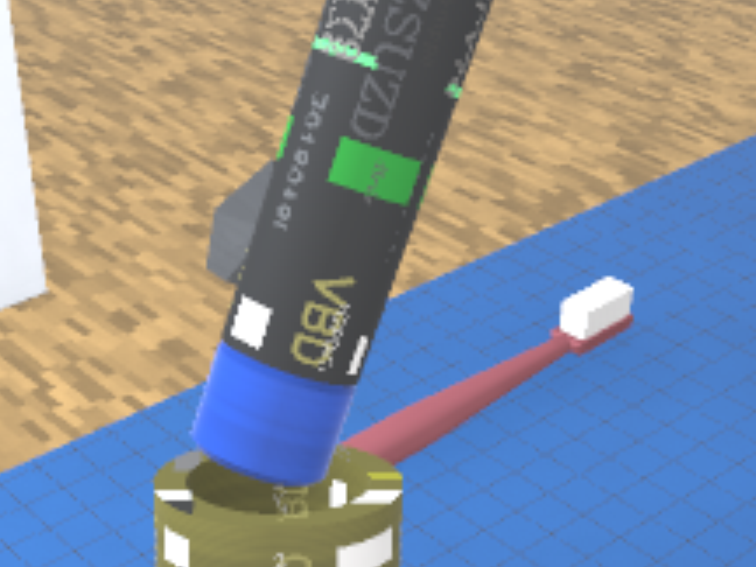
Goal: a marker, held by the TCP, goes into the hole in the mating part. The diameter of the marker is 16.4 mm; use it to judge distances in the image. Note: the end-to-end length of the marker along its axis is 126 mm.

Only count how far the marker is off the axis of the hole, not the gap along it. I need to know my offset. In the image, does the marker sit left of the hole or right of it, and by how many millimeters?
Left of it, 3 mm

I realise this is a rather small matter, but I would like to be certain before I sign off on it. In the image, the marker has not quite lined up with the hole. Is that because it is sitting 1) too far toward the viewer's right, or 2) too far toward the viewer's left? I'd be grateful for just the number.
2

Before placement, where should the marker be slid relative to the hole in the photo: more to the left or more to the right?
It should be slid more to the right.

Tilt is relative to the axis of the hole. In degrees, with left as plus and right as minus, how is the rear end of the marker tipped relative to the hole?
-18°

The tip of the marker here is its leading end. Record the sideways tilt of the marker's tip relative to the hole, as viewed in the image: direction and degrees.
Left, 18°

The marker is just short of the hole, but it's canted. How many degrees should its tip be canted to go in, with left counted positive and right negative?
-18°

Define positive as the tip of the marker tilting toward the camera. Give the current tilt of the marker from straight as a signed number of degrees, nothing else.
4
